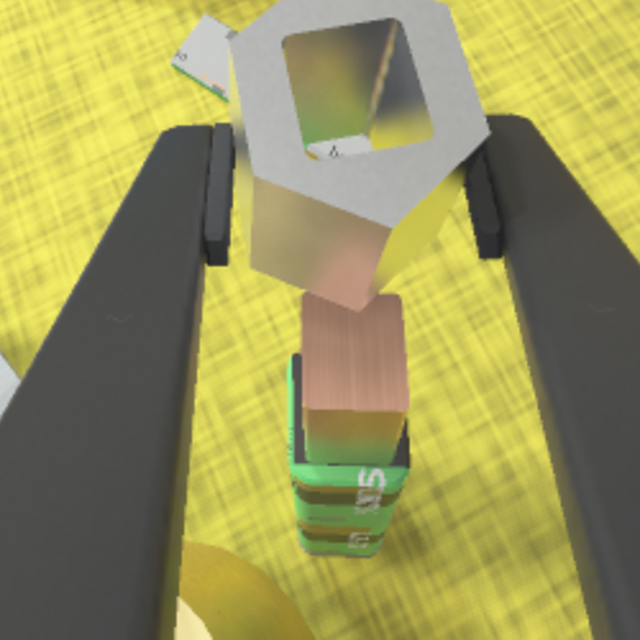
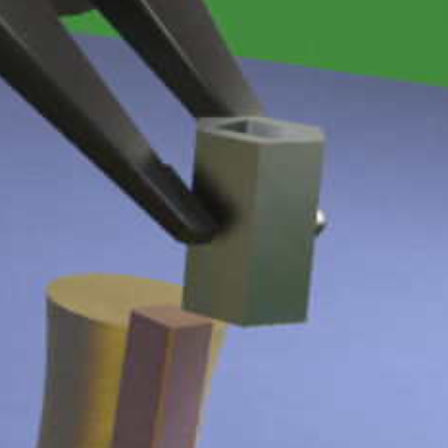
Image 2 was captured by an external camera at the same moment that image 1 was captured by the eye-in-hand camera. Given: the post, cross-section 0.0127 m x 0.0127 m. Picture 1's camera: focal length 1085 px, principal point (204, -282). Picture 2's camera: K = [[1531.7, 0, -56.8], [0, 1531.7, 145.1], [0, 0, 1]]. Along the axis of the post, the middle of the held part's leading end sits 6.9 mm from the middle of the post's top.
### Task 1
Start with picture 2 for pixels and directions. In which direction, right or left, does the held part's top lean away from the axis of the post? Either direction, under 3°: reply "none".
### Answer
left
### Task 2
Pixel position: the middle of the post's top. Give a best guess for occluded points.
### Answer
(172, 315)
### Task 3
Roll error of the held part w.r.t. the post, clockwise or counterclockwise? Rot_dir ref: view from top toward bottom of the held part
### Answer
counterclockwise
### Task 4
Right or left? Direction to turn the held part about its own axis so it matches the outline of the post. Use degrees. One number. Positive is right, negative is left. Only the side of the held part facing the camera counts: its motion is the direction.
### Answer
-11
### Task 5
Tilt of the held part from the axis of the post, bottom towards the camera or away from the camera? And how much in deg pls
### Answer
away, 1°
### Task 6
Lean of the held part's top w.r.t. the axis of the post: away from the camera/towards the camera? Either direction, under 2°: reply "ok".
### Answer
ok
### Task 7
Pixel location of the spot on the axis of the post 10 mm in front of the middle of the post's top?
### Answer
(179, 268)
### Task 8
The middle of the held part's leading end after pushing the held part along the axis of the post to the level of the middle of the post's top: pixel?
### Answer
(237, 339)
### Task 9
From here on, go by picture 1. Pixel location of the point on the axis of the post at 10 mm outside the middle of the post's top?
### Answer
(355, 328)
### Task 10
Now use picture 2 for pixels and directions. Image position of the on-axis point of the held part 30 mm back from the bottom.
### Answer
(257, 158)
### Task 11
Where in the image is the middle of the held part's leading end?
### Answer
(243, 306)
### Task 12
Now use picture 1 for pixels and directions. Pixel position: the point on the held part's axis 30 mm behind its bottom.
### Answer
(351, 107)
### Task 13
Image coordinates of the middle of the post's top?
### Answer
(353, 349)
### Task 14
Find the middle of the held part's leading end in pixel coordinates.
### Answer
(331, 193)
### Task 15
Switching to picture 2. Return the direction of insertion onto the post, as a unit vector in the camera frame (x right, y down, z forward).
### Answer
[-0.12, 0.97, 0.20]
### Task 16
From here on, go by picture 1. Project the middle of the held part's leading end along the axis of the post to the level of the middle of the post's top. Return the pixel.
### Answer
(331, 211)
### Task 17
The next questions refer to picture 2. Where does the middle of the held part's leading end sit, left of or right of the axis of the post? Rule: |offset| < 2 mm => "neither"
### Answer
right
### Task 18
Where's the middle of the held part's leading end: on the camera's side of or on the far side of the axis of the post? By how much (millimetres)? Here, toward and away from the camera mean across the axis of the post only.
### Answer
camera's side, 8.7 mm
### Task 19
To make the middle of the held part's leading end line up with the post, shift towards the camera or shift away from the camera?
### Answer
away
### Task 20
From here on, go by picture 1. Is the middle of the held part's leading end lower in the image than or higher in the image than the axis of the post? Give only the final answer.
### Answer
higher
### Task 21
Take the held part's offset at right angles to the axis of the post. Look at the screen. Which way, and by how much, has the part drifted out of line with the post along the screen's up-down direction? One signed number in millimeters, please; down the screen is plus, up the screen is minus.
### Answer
-16.1 mm
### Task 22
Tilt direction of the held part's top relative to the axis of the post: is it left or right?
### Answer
right
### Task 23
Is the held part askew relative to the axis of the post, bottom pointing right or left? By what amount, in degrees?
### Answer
left, 3°
